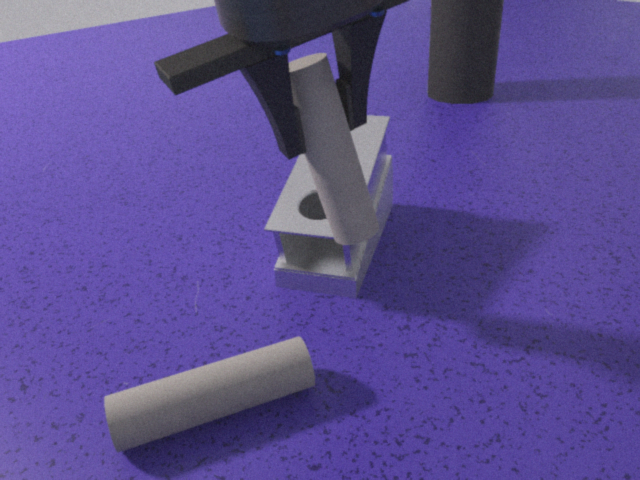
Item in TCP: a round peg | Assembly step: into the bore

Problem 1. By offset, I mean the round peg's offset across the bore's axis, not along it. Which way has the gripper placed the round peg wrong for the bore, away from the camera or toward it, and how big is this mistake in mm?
Toward the camera, 25.8 mm.
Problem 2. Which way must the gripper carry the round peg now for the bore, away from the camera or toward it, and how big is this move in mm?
Away from the camera, 25.8 mm.
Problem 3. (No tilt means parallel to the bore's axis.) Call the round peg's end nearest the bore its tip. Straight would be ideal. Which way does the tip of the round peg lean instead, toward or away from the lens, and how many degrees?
Toward the lens, 17°
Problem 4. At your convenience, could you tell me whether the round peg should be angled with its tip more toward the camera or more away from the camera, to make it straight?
Away
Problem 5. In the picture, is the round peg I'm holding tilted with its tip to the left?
No
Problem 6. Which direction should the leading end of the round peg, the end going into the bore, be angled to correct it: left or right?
left
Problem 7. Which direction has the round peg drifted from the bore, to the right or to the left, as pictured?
It has drifted to the right.
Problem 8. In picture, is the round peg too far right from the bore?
Yes
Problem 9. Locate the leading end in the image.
(356, 231)
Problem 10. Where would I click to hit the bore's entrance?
(320, 203)
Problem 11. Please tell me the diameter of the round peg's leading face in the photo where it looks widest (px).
47 px
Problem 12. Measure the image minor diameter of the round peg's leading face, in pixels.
22 px
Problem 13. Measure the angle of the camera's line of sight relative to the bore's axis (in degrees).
48°
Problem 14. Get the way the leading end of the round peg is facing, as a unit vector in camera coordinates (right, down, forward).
[0.31, 0.83, 0.47]
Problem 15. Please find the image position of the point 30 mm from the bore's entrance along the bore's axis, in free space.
(311, 150)
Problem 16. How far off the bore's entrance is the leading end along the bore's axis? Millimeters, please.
4.8 mm
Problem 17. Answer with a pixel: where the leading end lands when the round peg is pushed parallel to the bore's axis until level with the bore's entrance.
(357, 239)
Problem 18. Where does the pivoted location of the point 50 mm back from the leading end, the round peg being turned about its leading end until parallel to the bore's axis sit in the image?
(345, 131)
